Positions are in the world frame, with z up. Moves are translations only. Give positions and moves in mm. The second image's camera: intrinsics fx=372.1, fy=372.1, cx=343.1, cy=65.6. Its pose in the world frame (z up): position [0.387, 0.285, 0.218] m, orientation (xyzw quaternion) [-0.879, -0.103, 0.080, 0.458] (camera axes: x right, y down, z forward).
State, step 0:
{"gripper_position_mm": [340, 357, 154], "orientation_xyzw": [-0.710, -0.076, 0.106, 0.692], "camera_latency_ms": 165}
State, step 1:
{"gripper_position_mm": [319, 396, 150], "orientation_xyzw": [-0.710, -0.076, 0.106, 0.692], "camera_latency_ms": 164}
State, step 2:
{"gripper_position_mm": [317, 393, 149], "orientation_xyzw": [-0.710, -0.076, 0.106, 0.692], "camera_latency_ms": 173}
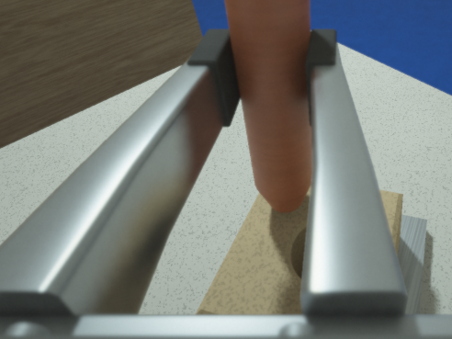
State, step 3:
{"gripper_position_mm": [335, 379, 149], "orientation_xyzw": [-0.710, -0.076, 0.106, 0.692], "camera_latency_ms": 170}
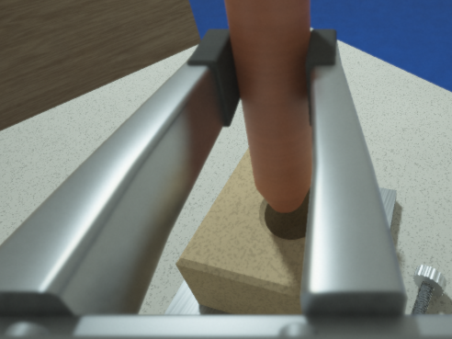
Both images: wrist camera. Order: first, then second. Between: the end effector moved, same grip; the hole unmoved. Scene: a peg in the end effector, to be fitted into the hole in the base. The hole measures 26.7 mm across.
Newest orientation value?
[-0.710, -0.076, 0.106, 0.692]
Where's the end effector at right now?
[335, 379, 149]
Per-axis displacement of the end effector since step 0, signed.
[-5, 22, -5]
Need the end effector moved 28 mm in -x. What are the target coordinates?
[307, 379, 149]
